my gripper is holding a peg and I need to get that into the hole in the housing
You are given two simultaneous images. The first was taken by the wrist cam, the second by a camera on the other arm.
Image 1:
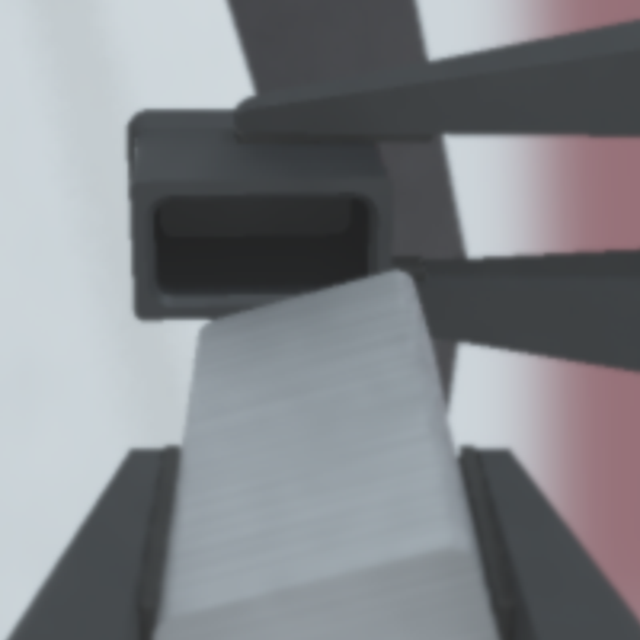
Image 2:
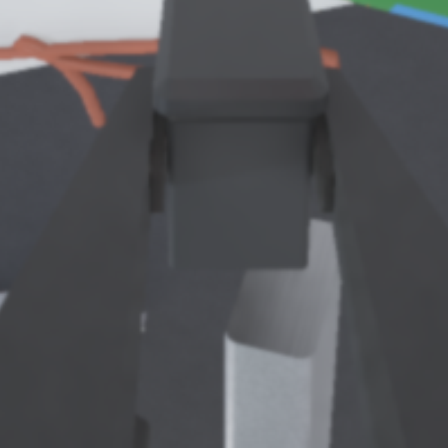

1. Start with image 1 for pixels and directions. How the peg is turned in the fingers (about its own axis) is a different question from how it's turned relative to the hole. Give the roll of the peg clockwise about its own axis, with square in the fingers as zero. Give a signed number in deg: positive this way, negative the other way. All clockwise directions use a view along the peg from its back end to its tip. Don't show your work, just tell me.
-17
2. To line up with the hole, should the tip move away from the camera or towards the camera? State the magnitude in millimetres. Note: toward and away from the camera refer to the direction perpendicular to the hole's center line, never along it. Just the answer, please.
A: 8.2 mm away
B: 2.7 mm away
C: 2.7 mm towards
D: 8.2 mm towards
D
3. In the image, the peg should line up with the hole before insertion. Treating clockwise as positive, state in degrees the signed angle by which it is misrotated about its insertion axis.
-17°
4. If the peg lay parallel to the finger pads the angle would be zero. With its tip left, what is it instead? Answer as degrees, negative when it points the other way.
0
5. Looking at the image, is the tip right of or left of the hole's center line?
right
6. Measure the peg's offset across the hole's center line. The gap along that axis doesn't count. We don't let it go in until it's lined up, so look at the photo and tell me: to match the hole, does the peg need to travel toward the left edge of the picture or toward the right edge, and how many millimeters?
Toward the left edge, 4.5 mm
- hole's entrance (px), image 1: (262, 250)
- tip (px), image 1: (315, 342)
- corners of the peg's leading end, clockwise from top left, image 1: (192, 325), (408, 266), (435, 358), (224, 415)
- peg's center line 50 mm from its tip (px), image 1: (326, 608)
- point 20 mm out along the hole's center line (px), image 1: (270, 318)
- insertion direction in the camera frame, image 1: [-0.08, -0.35, 0.93]
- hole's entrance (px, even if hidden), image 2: (236, 192)
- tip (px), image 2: (288, 279)
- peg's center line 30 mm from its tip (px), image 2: (282, 423)
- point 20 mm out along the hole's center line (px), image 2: (234, 301)
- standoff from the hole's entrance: 10.6 mm
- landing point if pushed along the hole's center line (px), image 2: (290, 218)
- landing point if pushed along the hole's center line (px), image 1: (308, 305)
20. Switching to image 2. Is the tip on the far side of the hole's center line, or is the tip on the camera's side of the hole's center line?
camera's side
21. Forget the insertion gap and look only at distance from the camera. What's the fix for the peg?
Move it away from the camera.
